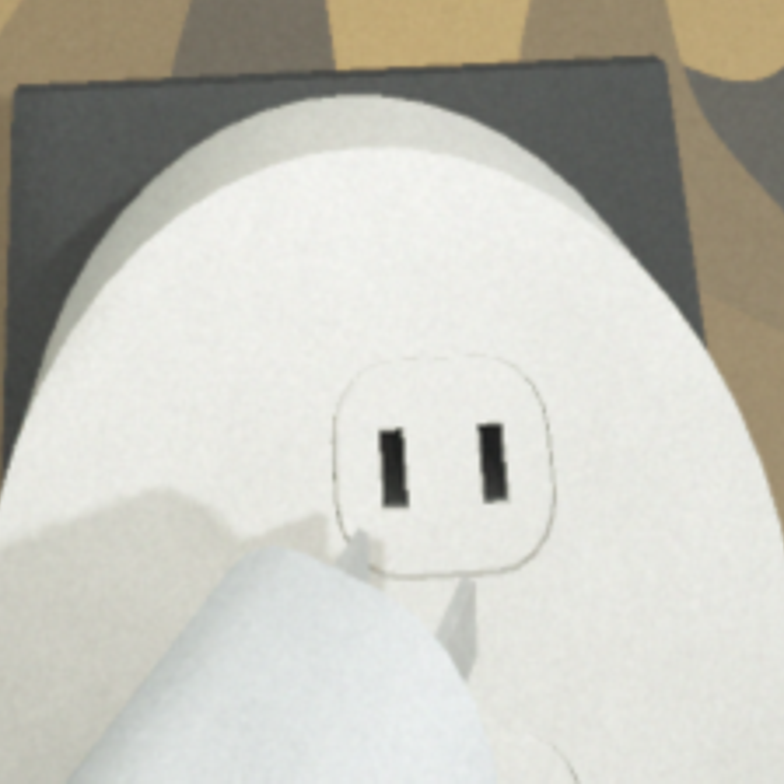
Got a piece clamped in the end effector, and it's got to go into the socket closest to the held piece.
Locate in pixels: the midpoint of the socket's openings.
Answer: (443, 465)

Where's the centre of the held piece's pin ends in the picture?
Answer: (416, 586)

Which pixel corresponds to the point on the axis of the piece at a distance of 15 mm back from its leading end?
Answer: (363, 690)

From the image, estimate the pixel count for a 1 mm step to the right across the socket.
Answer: 7.9

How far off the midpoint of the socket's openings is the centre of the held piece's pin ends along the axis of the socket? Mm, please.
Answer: 10 mm

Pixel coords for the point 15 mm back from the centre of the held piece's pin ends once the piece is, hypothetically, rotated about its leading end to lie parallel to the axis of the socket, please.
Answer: (447, 716)

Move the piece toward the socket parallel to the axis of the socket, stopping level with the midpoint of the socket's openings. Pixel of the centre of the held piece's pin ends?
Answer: (399, 516)

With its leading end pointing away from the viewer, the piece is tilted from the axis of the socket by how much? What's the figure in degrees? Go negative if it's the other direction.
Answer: 12

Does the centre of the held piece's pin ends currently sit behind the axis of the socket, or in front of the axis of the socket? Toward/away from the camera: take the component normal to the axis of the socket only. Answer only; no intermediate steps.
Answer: behind

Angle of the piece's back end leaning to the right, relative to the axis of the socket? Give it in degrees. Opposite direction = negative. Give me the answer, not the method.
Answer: -30

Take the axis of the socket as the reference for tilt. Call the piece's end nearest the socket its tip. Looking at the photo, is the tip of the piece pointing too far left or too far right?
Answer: It's pointing too far right.

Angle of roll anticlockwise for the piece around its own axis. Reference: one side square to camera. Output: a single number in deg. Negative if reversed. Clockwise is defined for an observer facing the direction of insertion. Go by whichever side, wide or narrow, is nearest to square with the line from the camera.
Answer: 30
